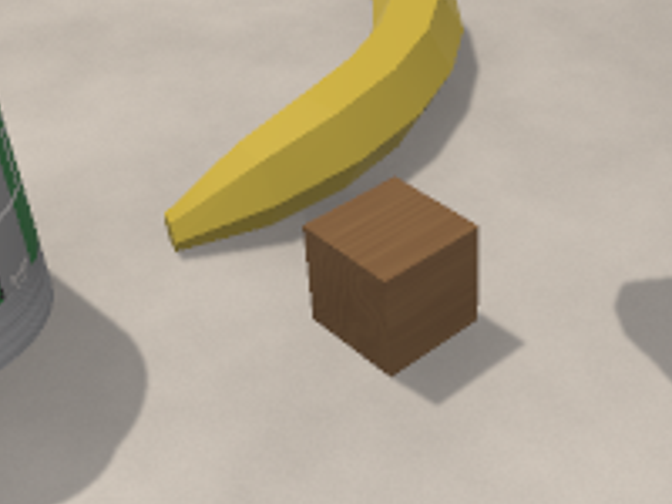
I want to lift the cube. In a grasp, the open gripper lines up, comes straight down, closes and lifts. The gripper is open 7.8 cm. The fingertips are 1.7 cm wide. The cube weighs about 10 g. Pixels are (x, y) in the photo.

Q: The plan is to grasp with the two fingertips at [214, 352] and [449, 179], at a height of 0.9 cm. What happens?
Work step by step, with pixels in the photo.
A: Way in: clear.
The fingers overlap it by 1.7 cm from their tips.
Width at the pads: 2.6 cm
Once gripped, the pads press on it head-on.
Weight: about 10 g
Center of mass: [392, 274], 1.2 cm horizontally from the middle of where it's gripped
The pads can hold that.
Answer: It's held firmly, and lifts cleanly.
